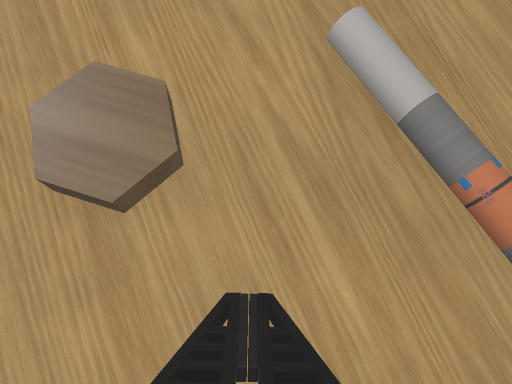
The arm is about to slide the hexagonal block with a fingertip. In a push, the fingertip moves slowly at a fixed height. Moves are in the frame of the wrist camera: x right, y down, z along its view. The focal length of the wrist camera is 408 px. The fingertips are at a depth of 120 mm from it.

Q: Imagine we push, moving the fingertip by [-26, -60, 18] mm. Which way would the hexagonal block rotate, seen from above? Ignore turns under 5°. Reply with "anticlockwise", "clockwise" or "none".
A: anticlockwise

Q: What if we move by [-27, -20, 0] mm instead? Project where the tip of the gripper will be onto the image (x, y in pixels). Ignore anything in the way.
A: [155, 230]

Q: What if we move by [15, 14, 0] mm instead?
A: [298, 346]

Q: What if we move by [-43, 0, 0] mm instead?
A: [103, 299]
